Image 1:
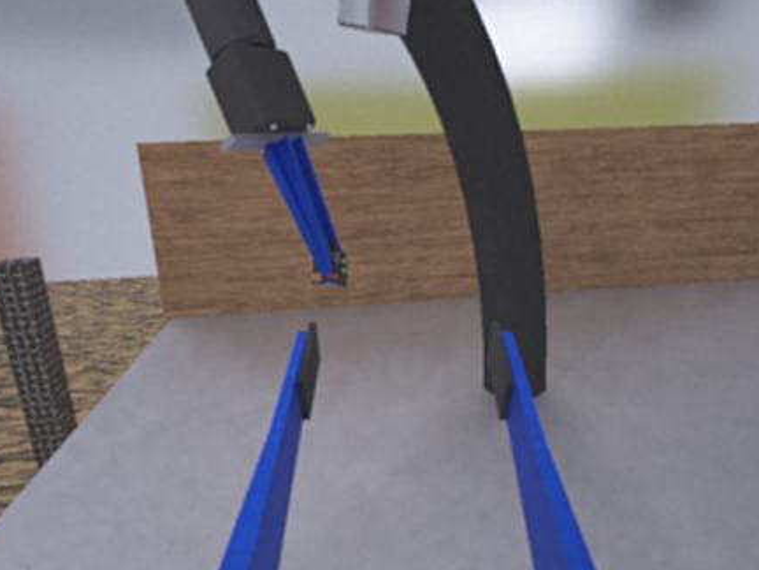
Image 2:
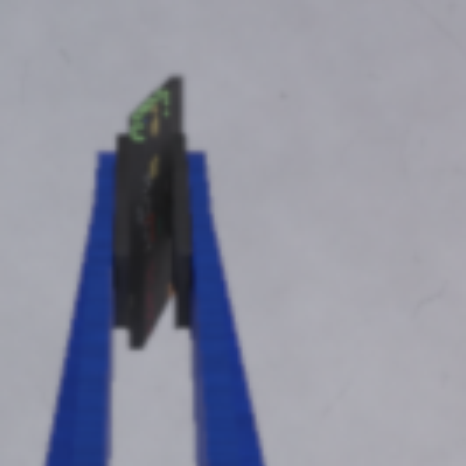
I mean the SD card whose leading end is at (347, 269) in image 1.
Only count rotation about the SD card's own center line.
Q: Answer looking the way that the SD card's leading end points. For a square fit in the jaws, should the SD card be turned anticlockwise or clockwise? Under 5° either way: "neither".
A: Clockwise
